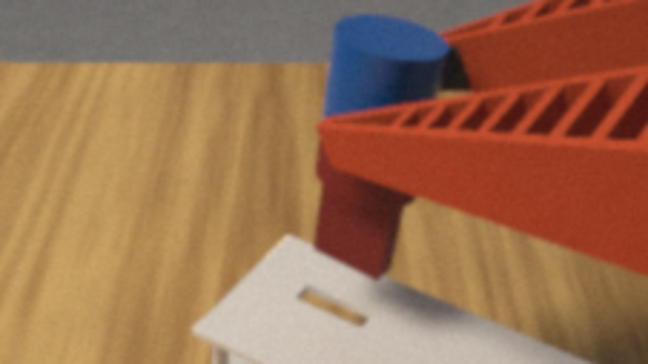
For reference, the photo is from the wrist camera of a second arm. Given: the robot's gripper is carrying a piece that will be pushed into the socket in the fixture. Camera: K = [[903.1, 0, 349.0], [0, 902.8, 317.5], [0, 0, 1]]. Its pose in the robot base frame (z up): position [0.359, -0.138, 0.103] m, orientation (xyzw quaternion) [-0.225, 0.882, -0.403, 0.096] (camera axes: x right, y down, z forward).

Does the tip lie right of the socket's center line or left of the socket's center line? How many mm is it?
3.3 mm right

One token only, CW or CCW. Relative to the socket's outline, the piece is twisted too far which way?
CW

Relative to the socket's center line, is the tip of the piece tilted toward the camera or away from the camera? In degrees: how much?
6° toward

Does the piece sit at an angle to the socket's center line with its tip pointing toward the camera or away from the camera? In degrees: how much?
6° toward

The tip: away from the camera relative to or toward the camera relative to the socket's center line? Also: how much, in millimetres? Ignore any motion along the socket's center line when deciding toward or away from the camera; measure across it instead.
1.2 mm away

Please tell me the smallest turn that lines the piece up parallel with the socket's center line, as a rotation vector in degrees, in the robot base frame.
[-6, 0, -1]

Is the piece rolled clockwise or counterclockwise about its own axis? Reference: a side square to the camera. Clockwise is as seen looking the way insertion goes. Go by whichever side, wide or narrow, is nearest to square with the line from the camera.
Clockwise

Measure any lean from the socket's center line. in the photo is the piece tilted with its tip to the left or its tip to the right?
left

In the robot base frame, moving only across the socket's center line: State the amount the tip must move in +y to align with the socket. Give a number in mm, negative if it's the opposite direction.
2.4

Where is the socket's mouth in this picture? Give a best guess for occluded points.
(333, 305)

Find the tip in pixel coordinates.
(351, 260)

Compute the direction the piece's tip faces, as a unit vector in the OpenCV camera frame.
[-0.14, 0.78, 0.61]

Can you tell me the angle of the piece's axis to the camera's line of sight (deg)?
56

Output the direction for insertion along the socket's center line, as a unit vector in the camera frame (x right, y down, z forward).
[-0.10, 0.72, 0.69]

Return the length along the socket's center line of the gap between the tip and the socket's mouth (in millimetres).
16.6

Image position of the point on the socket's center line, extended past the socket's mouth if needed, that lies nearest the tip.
(339, 261)

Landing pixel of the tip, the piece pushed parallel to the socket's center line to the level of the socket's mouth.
(345, 304)

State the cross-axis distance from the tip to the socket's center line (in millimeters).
3.5
